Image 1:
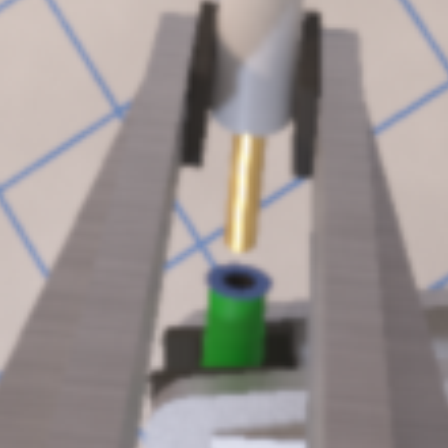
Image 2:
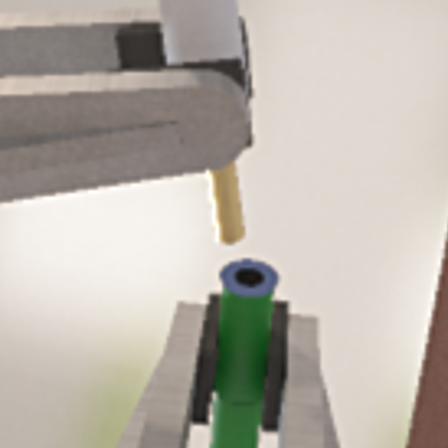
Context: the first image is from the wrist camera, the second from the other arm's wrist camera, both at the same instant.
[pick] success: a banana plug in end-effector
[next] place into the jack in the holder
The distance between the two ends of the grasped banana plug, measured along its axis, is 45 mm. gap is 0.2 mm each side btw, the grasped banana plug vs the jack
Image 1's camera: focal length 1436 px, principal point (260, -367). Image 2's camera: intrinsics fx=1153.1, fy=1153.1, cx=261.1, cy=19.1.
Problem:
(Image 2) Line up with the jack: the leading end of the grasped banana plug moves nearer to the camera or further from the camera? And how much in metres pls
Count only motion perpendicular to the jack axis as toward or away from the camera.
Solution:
0.000 m
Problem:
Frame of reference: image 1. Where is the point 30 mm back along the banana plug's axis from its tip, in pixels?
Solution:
(260, 19)
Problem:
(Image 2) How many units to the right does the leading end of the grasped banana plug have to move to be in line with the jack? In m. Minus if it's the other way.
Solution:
0.003
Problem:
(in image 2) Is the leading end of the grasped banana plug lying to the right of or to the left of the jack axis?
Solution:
Left
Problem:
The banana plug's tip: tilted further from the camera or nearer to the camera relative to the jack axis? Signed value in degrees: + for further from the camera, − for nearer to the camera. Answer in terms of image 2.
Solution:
1
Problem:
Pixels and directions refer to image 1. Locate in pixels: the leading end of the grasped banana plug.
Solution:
(239, 245)
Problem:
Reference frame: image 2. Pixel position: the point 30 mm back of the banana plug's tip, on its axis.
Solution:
(202, 37)
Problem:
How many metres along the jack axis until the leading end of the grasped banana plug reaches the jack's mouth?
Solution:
0.006 m
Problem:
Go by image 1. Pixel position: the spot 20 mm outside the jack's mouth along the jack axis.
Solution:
(252, 121)
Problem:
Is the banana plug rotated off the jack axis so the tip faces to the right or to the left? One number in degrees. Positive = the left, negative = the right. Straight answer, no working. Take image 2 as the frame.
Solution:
-10
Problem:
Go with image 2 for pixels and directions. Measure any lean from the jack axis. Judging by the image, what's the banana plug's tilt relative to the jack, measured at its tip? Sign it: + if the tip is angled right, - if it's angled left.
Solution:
10°
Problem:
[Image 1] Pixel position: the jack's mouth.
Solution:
(238, 281)
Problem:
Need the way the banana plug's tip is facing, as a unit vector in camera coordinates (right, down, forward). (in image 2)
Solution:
[0.10, 0.90, 0.41]
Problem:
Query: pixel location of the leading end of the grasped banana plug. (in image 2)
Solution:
(231, 238)
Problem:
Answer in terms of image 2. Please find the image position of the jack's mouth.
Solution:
(249, 277)
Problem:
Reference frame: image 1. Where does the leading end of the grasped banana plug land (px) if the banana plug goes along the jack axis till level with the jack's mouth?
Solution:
(235, 293)
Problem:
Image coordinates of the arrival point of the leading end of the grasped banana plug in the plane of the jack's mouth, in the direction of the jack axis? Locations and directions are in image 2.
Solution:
(228, 275)
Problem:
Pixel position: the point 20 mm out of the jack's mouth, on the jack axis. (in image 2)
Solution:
(260, 150)
